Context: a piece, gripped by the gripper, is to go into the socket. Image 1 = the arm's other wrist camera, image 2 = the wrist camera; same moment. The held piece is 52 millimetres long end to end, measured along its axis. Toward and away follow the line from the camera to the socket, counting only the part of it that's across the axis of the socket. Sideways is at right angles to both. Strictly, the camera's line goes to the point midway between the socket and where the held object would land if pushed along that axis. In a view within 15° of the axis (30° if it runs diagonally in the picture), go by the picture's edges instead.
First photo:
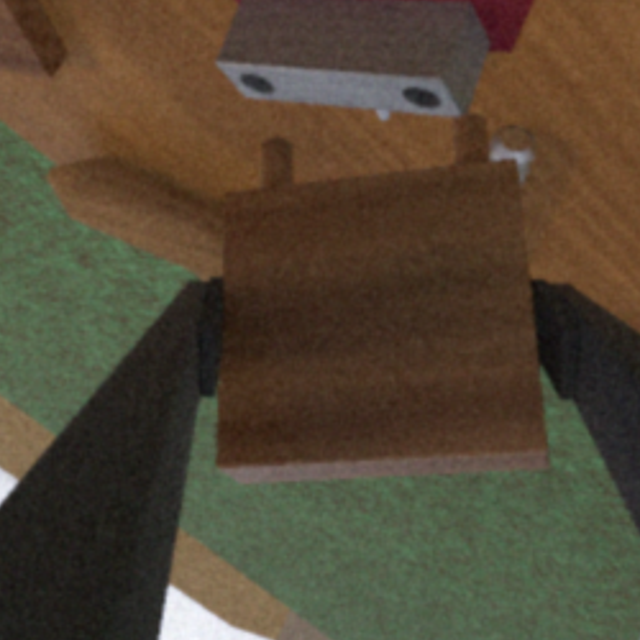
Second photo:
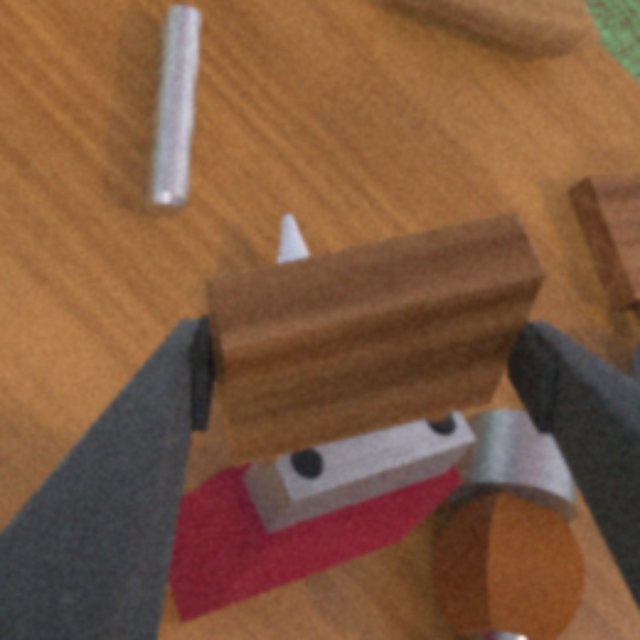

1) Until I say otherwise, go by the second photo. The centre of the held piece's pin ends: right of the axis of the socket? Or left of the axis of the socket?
Left
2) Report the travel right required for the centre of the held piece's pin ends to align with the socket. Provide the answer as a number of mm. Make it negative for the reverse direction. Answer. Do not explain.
+4.7
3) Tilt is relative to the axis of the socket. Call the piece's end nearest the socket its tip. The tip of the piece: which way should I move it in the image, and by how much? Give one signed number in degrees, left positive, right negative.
11°
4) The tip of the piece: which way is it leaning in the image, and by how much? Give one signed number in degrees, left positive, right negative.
-11°
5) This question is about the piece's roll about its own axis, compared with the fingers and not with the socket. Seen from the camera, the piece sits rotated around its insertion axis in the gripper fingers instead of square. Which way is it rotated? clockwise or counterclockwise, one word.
counterclockwise
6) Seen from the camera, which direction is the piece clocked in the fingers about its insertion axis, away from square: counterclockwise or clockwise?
counterclockwise
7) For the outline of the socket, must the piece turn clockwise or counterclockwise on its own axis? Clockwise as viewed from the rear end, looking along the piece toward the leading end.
Counterclockwise
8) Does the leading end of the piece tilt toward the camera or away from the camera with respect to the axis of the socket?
Away
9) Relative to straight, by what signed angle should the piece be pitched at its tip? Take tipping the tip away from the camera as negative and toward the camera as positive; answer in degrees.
+17°
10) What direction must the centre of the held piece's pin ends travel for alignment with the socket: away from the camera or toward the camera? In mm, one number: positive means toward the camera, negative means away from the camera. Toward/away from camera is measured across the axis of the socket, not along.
-6.5
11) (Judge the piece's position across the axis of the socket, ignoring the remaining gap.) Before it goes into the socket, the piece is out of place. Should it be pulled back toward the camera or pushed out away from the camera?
Pushed out
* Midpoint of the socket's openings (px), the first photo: (335, 90)
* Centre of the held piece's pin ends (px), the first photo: (370, 131)
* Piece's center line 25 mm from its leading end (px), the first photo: (376, 281)
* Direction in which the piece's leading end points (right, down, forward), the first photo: [0.01, -0.90, 0.45]
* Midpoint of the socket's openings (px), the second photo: (376, 441)
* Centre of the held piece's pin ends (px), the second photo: (350, 430)
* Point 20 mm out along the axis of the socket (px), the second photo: (424, 384)
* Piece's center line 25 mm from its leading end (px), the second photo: (361, 366)
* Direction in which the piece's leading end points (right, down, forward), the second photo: [0.00, 0.54, 0.84]
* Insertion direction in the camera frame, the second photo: [-0.32, 0.61, 0.73]
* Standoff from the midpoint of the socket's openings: 6.0 mm
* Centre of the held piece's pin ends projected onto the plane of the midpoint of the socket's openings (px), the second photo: (337, 446)
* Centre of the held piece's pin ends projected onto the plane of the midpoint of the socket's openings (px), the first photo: (382, 98)
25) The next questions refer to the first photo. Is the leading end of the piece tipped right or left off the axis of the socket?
Left
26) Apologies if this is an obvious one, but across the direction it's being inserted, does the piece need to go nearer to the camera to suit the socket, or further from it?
further
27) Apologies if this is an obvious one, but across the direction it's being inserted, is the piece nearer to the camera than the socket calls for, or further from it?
nearer
